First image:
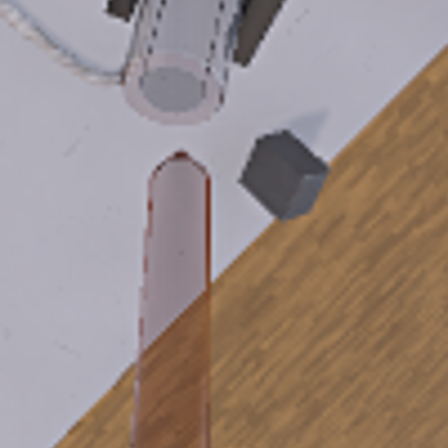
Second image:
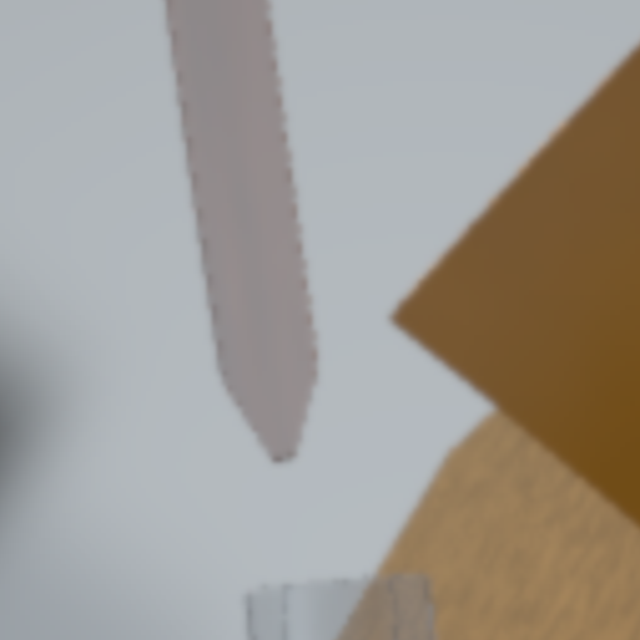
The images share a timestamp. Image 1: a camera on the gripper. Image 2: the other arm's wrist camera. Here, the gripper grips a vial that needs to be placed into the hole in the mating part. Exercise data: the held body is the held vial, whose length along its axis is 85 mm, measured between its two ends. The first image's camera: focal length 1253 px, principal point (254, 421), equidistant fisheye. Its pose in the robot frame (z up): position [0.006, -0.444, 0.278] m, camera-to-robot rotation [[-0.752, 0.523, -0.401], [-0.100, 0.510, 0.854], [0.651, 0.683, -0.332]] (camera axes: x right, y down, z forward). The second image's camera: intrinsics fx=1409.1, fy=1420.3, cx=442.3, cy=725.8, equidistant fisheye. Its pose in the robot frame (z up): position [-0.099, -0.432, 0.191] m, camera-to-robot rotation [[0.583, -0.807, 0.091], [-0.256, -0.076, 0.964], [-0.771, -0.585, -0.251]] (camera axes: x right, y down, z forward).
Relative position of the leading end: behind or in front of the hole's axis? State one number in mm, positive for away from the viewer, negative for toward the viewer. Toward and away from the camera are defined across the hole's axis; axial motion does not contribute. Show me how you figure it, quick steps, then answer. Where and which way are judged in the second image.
The second image: leading end at (283, 458), hole at (336, 580)
The first image: leading end at (181, 155), hole at (171, 90)
Let g be the gap along the axis, d the offset away from the second image's camera, and s the offset to the right in the second image
s ≈ -3.7 mm
In the second image it looks 11.1 mm out along the axis: 1.0 g - 0.01 d = 11.1
In the first image it looks 9.0 mm out along the axis: 0.7 g + 0.71 d - 0.04 s = 9.0
Solving: g = 11.1 mm, d = 1.5 mm
So: 1.5

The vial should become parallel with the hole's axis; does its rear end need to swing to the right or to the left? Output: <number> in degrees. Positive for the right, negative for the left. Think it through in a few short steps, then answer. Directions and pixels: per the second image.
Leading end at (283, 458)
30 mm back along its center line: (232, 115)
If it were straight, that would be at (258, 130)
The difference has a component of 22.0 px to the left
At about 11.54 px/mm, that's 22.0 / 11.54 = 1.9 mm
Its rear end leans asin(1.9 / 30) = 4° that way, so its leading end points to the right
So: 4

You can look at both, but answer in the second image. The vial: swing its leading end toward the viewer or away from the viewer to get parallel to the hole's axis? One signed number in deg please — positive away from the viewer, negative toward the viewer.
-17
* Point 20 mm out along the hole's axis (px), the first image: (148, 187)
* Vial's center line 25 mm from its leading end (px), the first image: (177, 255)
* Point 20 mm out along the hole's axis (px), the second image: (316, 350)
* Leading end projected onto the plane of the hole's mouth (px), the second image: (294, 584)
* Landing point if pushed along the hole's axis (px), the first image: (192, 103)

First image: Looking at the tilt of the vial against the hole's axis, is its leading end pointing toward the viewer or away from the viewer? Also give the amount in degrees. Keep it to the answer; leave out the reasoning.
17° away

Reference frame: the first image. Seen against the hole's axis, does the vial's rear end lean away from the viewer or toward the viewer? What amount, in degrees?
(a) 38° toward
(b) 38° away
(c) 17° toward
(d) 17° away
c

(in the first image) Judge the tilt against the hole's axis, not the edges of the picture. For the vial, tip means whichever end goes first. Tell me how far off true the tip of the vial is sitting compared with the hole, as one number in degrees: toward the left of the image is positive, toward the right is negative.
5°

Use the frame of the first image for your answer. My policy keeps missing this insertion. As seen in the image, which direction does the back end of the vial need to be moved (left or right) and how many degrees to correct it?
Left, 5 degrees
